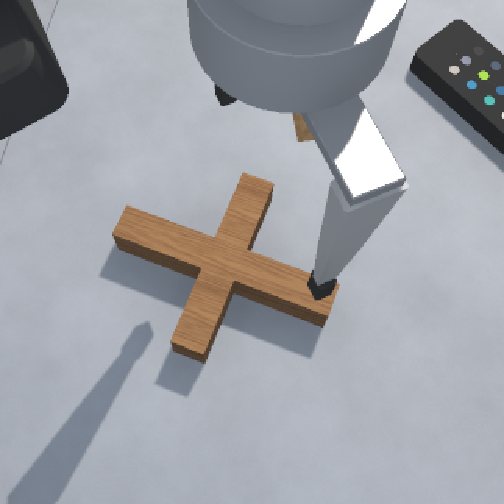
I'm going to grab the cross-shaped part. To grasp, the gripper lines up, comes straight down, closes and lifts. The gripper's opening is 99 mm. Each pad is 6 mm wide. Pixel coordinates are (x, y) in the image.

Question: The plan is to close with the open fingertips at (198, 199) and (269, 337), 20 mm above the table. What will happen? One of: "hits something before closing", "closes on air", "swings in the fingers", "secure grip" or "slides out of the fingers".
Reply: secure grip
